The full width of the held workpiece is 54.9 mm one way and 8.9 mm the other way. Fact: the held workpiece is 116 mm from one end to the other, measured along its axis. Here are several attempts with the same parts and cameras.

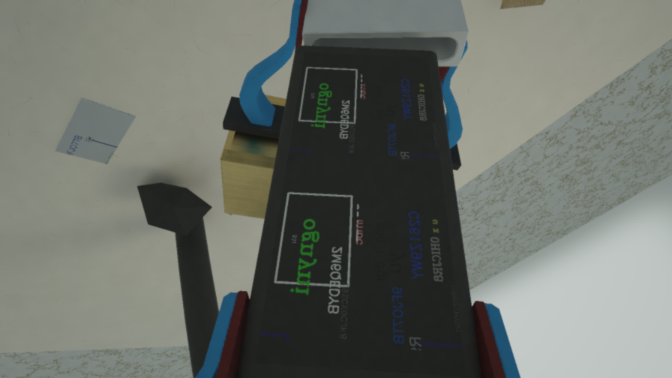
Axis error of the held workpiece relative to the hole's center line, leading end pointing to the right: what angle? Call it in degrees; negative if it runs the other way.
0.5
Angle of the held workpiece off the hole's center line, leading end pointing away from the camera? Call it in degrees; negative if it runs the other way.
0.0
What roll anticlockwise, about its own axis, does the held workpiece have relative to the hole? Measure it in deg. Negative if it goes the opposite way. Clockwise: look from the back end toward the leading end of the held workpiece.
-3.1
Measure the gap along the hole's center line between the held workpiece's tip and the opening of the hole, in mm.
3

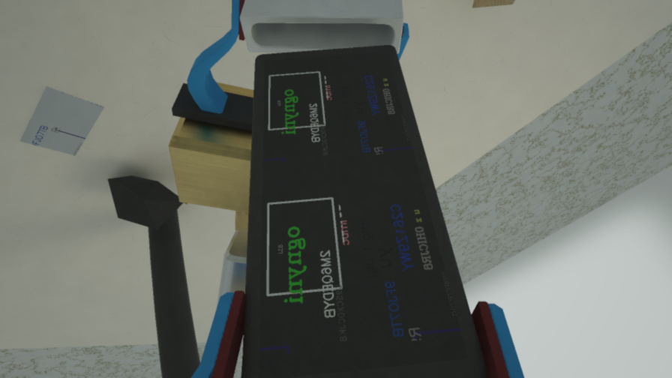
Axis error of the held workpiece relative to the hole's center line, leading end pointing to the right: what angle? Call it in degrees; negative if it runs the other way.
-7.5
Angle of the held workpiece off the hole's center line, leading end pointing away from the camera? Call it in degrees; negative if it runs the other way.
1.1
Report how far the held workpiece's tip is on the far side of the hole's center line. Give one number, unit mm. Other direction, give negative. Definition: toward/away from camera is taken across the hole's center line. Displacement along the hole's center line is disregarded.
3
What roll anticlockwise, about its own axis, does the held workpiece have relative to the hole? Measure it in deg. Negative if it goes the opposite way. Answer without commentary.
0.0
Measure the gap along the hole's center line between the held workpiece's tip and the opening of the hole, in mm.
8

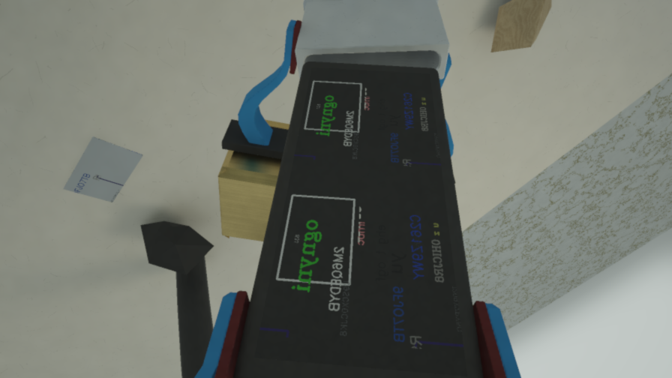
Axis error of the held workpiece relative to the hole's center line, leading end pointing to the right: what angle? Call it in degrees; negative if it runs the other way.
1.9
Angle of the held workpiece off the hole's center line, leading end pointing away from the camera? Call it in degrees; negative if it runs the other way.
-3.1
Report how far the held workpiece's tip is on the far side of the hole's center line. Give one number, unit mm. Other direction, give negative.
0
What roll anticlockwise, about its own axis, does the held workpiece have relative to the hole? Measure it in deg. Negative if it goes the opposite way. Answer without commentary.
-4.5
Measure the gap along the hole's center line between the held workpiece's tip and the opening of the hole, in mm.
7

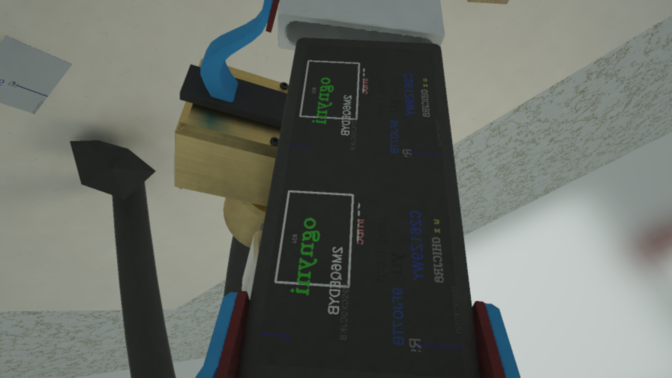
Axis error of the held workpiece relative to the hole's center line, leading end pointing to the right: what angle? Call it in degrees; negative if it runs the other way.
0.8
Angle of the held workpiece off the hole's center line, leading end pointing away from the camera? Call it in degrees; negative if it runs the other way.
2.0
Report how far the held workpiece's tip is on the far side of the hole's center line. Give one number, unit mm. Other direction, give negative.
1
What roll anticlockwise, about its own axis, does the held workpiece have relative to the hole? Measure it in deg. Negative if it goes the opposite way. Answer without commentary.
6.4
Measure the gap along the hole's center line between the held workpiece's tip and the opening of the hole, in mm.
2

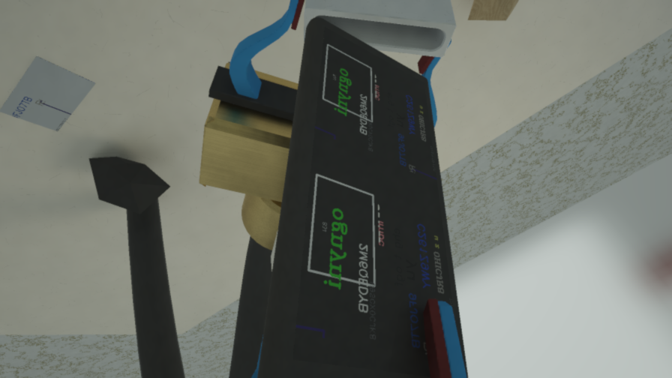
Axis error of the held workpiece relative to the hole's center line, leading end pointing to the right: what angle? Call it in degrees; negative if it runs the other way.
0.0
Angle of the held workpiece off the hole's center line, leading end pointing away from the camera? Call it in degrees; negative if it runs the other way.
0.0
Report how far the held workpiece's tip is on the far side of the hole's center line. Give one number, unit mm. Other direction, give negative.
-3
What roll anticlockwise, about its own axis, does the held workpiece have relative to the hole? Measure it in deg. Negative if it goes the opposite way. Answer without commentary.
-25.5
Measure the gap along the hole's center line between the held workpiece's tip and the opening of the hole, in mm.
18

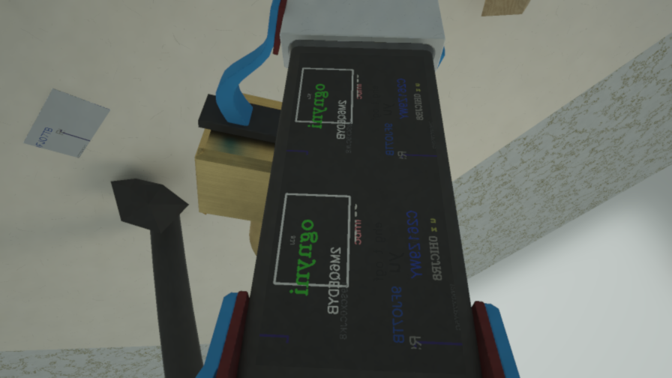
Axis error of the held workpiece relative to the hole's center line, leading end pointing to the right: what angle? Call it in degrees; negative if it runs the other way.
0.0
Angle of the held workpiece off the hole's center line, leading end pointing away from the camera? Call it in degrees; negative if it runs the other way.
0.0
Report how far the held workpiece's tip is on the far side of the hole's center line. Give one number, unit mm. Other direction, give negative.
0
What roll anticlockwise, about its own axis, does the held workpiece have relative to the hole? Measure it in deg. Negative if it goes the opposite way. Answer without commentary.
0.0
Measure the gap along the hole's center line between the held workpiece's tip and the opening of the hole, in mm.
1

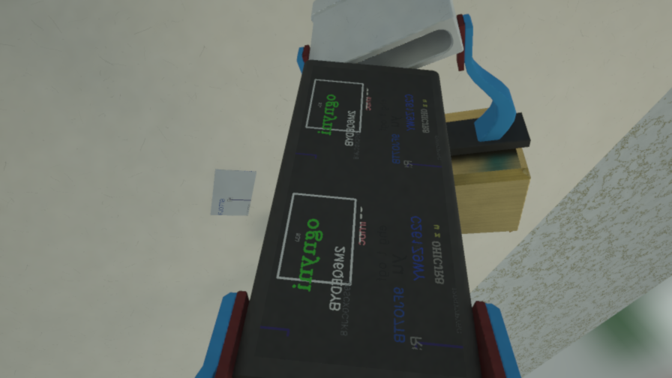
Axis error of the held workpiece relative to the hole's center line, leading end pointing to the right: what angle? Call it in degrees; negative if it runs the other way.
1.9
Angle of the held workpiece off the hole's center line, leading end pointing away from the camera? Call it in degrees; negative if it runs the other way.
4.8
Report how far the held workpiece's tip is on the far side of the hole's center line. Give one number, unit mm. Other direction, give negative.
2
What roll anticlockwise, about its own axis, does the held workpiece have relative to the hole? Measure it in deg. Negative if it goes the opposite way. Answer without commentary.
-31.3
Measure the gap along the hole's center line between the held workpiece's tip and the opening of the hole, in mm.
2

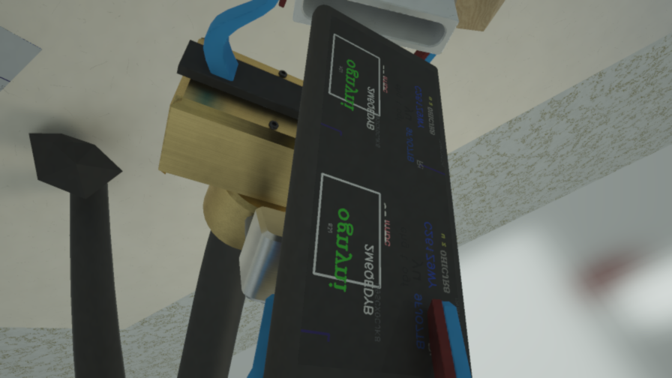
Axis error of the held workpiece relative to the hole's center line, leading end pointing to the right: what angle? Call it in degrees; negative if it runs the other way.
1.2
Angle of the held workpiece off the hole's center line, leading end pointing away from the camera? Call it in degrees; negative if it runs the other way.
-3.2
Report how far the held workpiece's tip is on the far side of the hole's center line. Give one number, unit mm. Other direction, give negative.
3
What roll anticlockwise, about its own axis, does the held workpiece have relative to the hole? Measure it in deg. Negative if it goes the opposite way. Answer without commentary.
-17.6
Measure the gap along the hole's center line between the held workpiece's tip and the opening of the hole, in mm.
10
